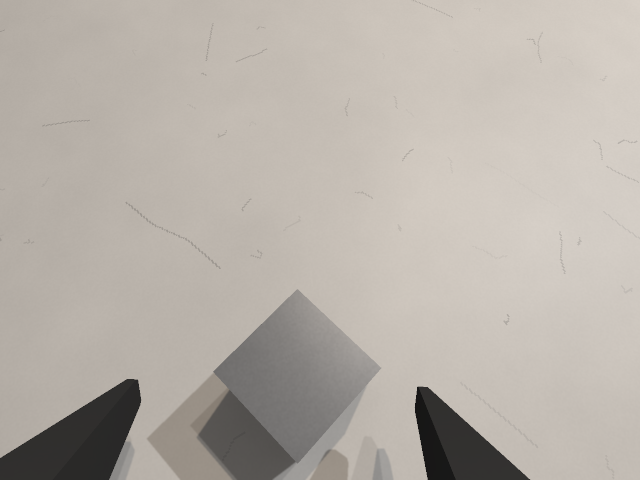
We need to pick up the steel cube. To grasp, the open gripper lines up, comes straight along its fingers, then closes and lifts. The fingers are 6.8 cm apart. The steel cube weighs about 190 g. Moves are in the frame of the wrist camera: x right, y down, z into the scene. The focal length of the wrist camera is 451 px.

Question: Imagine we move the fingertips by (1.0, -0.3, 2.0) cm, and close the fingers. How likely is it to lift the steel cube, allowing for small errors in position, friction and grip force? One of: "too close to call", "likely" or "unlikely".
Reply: likely
